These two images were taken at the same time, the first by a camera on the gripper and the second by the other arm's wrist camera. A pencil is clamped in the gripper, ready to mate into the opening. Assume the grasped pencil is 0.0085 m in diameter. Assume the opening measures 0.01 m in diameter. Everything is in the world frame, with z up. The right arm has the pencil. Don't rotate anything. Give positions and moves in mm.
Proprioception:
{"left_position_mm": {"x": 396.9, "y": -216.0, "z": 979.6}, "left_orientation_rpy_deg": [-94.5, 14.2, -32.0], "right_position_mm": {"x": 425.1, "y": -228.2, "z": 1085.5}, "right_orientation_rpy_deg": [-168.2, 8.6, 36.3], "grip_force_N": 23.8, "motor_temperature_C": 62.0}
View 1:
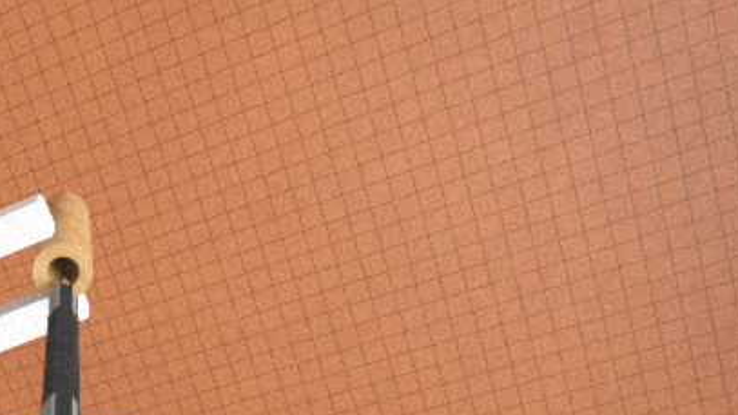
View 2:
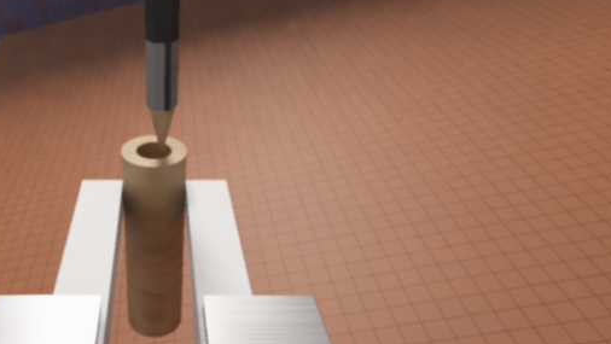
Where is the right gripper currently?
{"x": 425.1, "y": -228.2, "z": 1085.5}

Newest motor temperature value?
62.0 C

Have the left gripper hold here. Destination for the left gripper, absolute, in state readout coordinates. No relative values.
{"x": 396.9, "y": -216.0, "z": 979.6}
